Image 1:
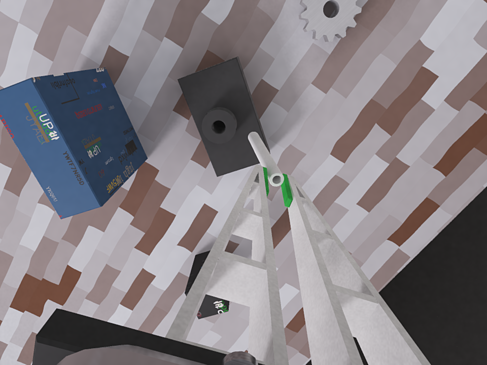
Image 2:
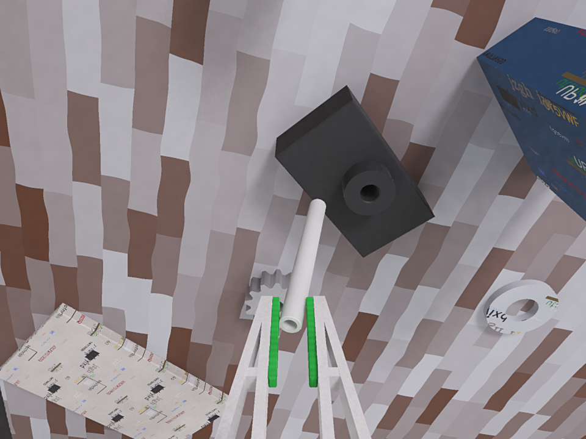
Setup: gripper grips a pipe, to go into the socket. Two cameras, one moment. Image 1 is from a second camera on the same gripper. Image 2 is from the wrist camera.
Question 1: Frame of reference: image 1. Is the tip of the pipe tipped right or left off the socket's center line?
Left
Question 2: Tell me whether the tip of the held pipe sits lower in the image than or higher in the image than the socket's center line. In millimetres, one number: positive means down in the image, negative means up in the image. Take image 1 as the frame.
5.0
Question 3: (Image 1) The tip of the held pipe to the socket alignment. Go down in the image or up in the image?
Up
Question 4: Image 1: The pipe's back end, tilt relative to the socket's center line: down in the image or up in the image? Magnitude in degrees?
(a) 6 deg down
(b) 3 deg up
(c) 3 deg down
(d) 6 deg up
c
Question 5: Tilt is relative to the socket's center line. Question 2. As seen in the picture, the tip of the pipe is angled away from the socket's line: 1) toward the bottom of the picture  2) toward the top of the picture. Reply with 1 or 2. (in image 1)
2
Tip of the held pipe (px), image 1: x=253, y=136
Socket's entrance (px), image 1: x=218, y=127
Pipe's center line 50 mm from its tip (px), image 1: x=268, y=164
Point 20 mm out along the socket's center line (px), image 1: x=215, y=134
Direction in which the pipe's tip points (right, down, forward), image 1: [-0.13, -0.42, 0.90]
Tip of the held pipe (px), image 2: x=317, y=206
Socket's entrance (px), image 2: x=369, y=193
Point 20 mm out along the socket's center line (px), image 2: x=377, y=217
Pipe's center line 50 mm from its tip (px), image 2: x=300, y=282
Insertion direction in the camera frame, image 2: [0.00, -0.55, 0.84]
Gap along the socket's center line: 6.3 mm
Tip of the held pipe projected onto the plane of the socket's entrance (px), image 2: x=317, y=198
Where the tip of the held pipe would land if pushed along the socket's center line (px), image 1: x=253, y=134
